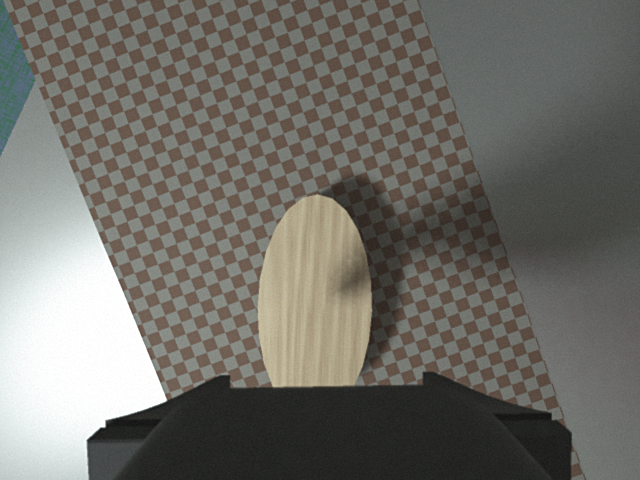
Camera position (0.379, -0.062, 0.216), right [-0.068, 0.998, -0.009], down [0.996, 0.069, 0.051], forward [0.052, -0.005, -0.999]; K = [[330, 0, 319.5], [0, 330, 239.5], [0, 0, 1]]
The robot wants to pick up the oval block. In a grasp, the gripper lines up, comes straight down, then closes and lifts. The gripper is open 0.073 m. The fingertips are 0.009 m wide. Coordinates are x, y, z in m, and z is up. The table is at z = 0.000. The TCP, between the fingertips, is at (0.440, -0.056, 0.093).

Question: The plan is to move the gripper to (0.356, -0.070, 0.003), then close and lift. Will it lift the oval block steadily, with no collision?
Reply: No
